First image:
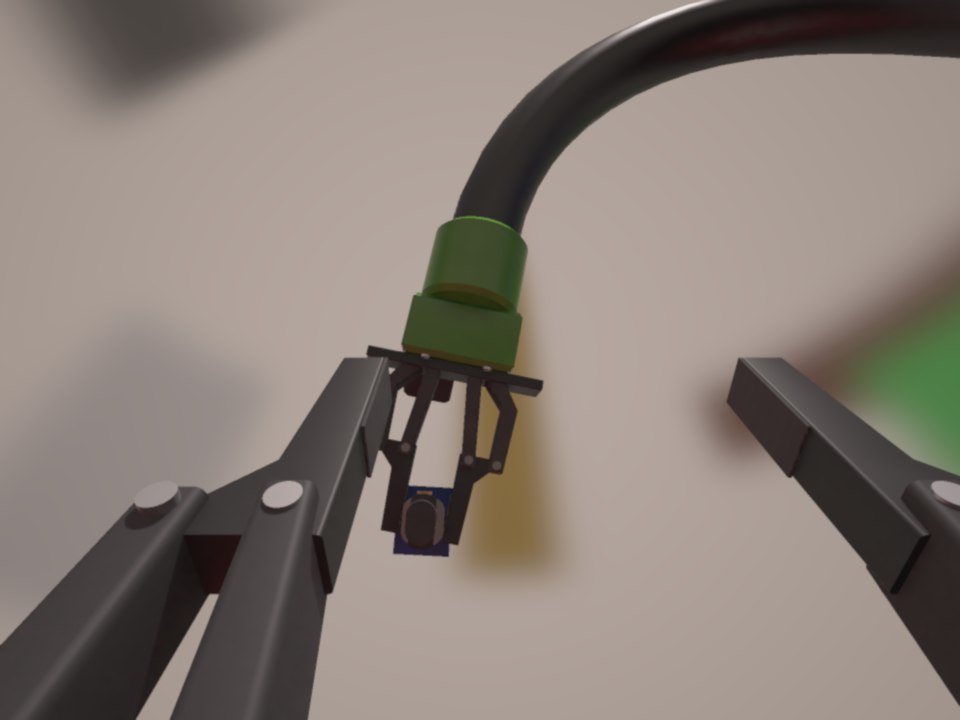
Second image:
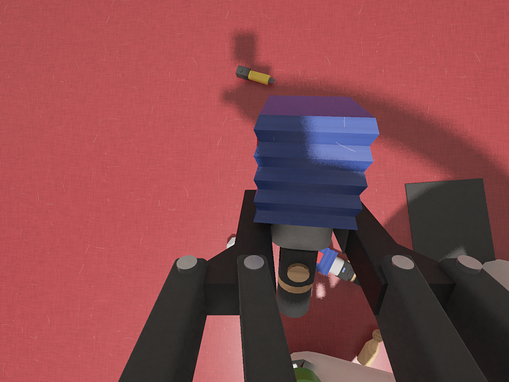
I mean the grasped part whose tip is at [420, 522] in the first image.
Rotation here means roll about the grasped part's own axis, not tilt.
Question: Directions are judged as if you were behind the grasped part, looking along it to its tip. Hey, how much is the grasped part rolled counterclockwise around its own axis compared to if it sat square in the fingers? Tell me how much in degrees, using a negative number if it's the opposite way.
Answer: -7.7

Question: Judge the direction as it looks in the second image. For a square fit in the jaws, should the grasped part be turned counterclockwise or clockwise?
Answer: Counterclockwise

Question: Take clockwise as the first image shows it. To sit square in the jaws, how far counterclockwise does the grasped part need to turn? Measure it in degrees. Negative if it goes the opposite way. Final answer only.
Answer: -7.7
